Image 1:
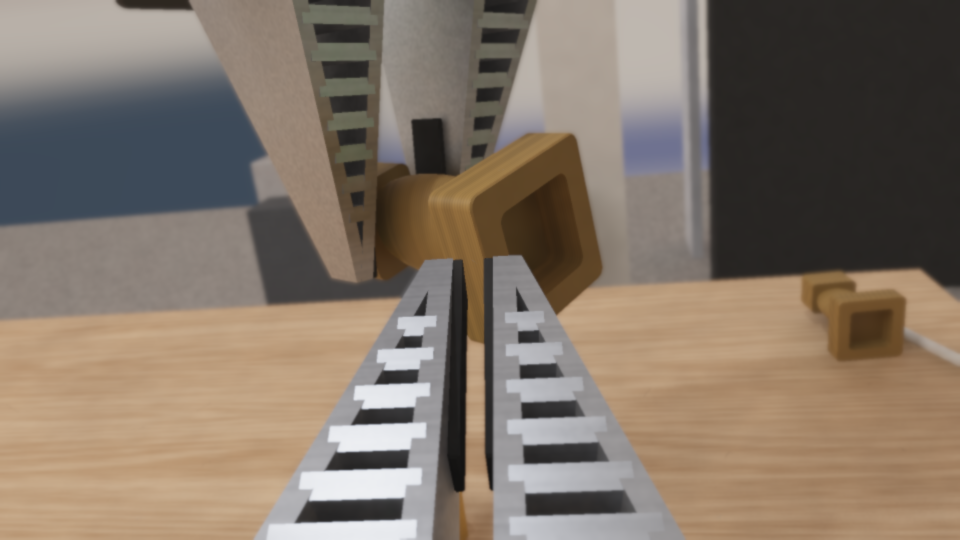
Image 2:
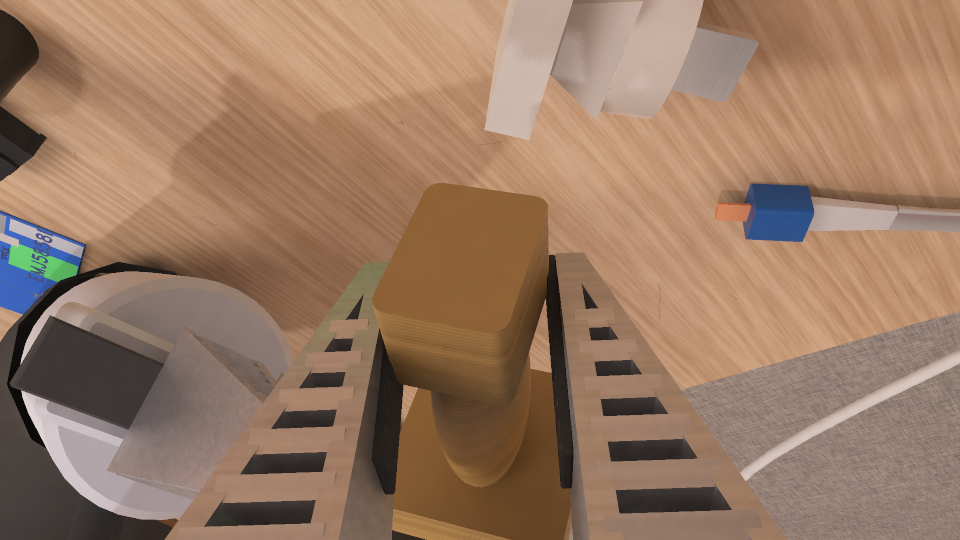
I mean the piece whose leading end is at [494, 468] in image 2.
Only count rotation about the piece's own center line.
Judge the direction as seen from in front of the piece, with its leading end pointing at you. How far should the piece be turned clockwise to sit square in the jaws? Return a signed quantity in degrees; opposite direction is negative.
17
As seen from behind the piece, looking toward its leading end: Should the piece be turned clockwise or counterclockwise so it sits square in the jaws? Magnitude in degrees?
counterclockwise, 17°
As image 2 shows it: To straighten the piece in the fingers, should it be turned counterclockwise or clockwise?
counterclockwise
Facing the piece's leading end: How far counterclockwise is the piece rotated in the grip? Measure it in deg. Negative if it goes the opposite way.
17
